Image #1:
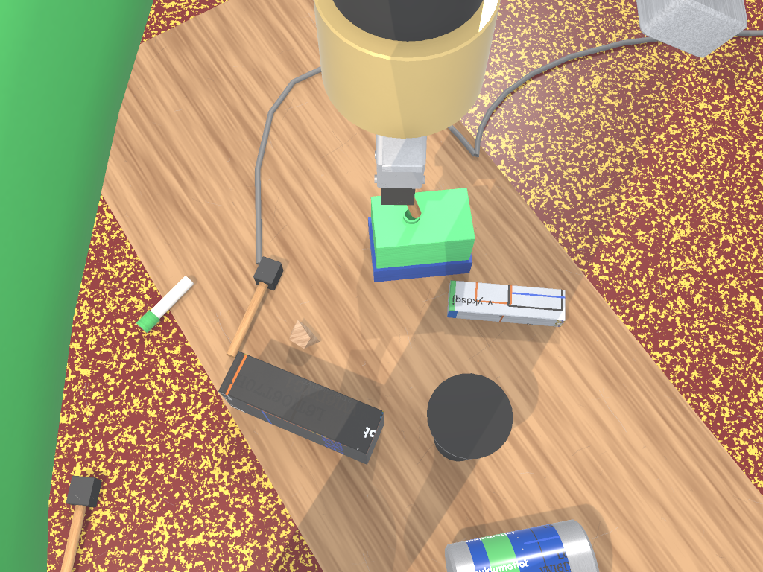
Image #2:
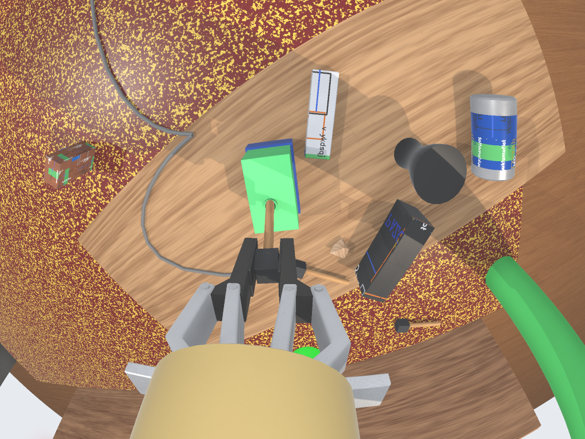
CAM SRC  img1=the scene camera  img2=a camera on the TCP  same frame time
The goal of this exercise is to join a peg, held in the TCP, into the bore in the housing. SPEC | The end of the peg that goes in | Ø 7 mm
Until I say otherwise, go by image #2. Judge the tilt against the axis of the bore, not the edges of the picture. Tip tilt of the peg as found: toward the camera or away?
As found, the tip is tilted 13° toward the camera.

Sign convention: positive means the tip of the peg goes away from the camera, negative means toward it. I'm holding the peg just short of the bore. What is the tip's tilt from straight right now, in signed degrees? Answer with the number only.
-13

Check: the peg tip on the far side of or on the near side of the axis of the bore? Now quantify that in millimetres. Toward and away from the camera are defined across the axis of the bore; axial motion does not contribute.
3.0 mm to the near side

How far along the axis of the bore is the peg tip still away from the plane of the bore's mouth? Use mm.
1.0 mm

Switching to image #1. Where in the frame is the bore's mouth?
(411, 214)

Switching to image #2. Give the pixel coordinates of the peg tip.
(270, 203)

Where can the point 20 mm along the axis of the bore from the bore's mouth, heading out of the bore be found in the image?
(268, 216)

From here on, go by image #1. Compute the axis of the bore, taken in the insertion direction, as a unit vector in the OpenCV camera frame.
[-0.01, 0.36, 0.93]

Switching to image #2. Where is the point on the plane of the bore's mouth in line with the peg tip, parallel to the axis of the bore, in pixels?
(270, 203)

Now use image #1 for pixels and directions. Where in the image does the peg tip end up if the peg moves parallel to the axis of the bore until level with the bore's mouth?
(416, 214)

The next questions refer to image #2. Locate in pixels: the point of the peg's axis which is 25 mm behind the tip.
(269, 223)

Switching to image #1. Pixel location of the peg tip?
(416, 213)

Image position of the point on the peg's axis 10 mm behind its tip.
(413, 207)

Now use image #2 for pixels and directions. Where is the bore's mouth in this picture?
(270, 206)
